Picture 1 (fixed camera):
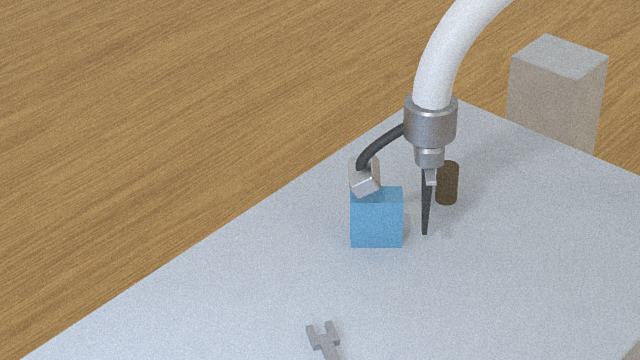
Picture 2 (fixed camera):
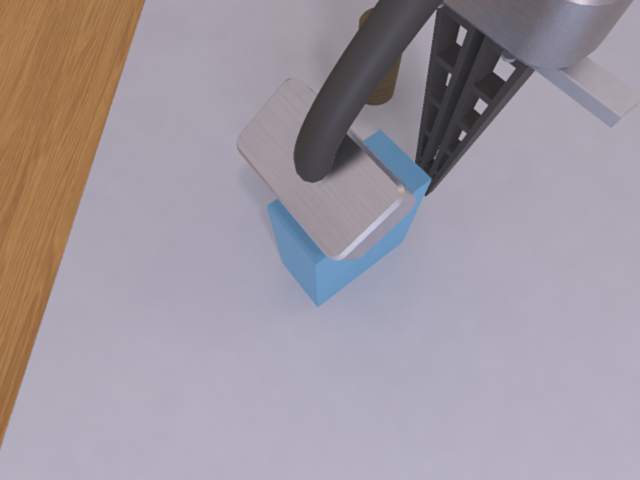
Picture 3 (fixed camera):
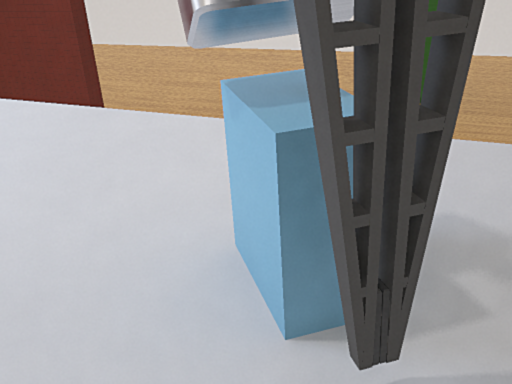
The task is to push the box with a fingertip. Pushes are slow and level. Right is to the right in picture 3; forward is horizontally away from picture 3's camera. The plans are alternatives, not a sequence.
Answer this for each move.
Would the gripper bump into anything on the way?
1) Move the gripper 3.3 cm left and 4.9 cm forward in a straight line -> Yes.
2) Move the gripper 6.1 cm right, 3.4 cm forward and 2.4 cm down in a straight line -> Yes.
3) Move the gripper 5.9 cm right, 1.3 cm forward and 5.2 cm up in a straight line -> No.
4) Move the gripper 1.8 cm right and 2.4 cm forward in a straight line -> No.
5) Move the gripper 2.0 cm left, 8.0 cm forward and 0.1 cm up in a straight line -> Yes.
